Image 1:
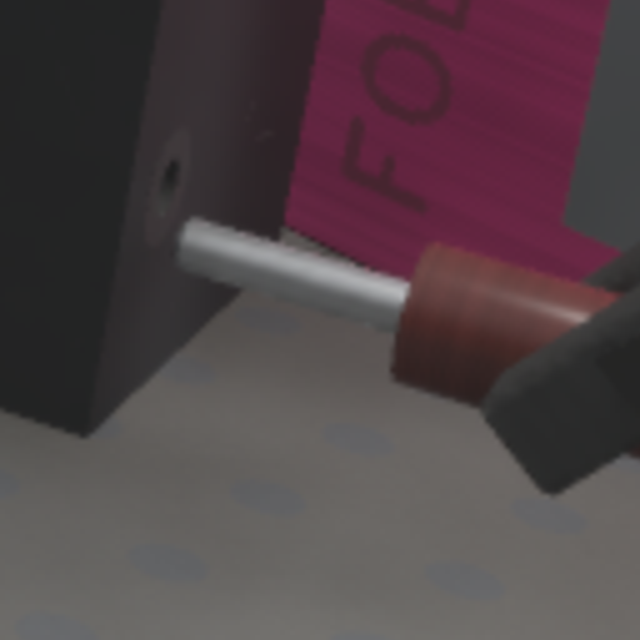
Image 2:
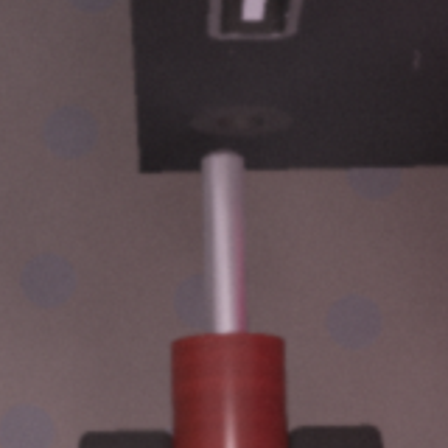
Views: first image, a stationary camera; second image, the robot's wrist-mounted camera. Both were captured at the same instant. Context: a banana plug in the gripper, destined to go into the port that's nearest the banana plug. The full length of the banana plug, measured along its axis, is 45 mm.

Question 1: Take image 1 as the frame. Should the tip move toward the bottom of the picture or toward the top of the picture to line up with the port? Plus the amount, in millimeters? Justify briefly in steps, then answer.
Tip at (180, 241), port at (167, 187)
Gap along the axis ≈ 2.2 mm
Pushed straight in, it lands at (152, 233)
Its miss has a component of 48.3 px toward the bottom of the picture
Scale that way ≈ 13.13 px/mm
Offset = 48.3 / 13.13 = 3.7 mm
=> up, 3.7 mm
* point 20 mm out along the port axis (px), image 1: (427, 263)
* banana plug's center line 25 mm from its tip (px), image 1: (511, 341)
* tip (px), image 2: (222, 154)
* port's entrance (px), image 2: (241, 121)
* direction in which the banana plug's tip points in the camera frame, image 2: [-0.02, -0.99, 0.13]
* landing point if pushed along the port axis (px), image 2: (221, 131)
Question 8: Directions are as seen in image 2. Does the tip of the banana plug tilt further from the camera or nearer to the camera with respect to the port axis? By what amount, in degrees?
0°
